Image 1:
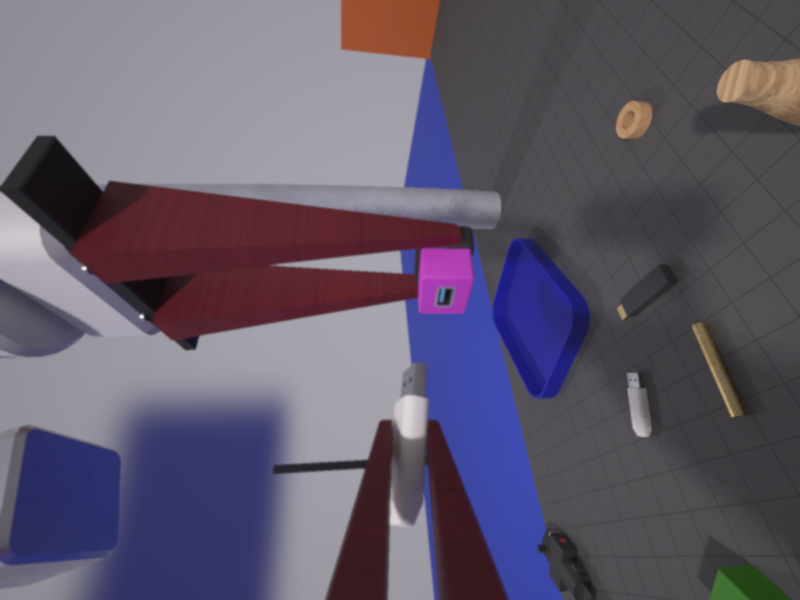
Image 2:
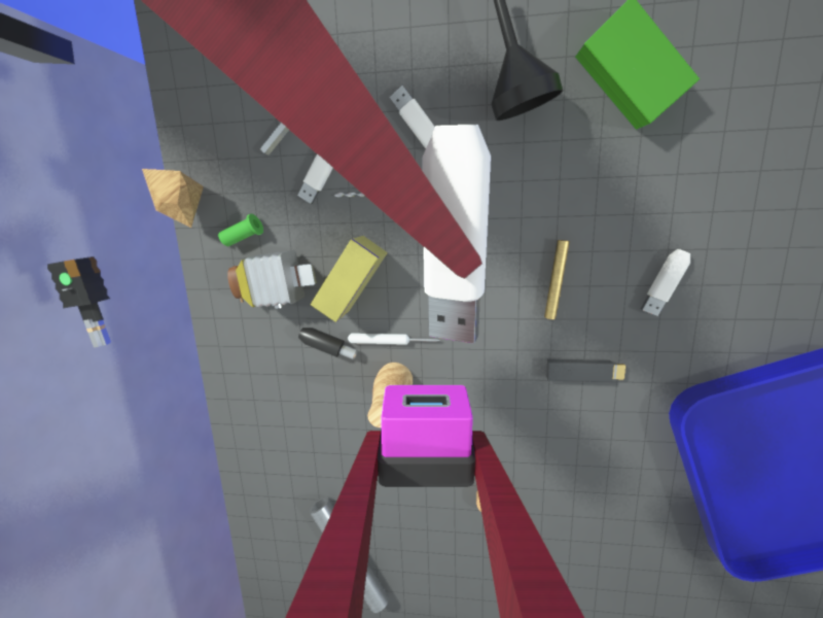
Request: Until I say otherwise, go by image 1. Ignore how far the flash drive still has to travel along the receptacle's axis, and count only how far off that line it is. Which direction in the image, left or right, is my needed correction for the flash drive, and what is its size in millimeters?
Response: Right, 12.3 mm

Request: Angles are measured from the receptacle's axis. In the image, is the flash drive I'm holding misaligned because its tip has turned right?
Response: Yes

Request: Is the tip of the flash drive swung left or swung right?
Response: It's swung right.

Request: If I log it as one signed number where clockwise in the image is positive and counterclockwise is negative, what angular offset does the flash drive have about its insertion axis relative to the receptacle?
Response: 21.5°

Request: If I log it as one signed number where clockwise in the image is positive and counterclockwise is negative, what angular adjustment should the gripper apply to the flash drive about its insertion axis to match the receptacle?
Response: -21.5°

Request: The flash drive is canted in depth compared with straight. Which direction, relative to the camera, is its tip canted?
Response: Away from the camera

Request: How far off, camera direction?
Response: 5.4 mm too far from the camera.

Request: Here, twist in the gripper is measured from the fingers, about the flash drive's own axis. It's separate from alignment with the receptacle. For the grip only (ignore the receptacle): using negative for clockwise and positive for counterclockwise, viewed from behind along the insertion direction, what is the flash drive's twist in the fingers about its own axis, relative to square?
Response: -21.6°

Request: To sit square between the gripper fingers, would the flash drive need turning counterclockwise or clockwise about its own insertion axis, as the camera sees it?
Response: Counterclockwise

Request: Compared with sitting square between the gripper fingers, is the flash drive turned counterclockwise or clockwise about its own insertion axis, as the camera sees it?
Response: Clockwise
